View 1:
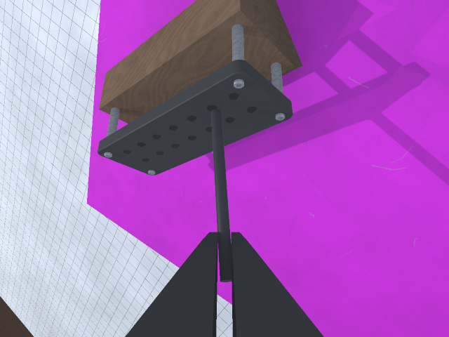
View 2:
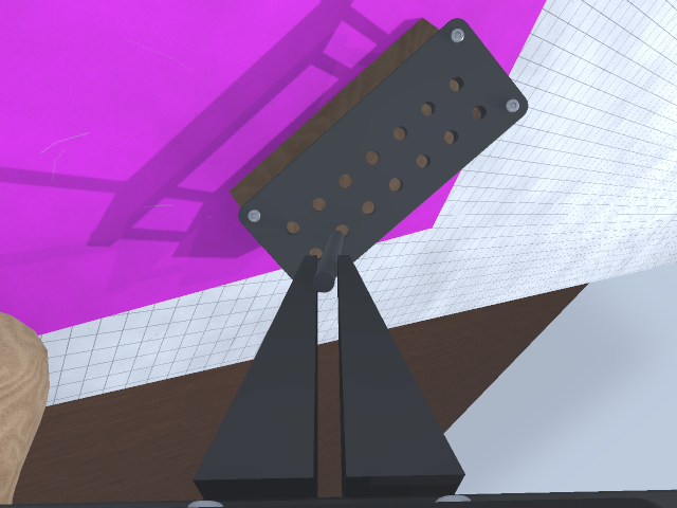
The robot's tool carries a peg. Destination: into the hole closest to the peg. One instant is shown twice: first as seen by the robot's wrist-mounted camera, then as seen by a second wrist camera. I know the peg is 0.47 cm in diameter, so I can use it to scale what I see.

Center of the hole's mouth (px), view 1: [212, 108]
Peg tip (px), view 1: [216, 112]
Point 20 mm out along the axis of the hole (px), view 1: [211, 147]
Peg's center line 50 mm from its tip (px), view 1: [223, 221]
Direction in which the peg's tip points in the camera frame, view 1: [-0.06, -0.89, 0.45]
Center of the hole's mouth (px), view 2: [342, 231]
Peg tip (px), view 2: [337, 236]
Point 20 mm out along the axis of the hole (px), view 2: [344, 238]
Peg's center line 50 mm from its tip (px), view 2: [329, 263]
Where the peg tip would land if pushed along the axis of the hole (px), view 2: [337, 235]
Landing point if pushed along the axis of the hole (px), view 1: [216, 106]
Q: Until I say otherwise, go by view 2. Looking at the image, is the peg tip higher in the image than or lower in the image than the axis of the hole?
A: Lower
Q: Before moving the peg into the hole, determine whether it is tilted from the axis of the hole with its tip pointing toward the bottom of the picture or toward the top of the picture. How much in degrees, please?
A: Up, 1°
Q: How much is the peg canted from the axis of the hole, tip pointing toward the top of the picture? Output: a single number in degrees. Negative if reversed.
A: 1
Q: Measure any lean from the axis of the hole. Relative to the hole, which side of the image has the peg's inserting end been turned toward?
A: Right
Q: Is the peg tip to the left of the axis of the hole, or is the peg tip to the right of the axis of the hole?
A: Left
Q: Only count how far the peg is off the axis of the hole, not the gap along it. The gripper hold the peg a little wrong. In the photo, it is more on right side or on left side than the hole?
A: Left side
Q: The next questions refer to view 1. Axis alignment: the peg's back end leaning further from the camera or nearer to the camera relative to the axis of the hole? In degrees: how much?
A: Nearer, 2°
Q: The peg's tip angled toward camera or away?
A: away
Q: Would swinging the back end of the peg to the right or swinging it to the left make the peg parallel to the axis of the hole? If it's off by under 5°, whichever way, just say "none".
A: none
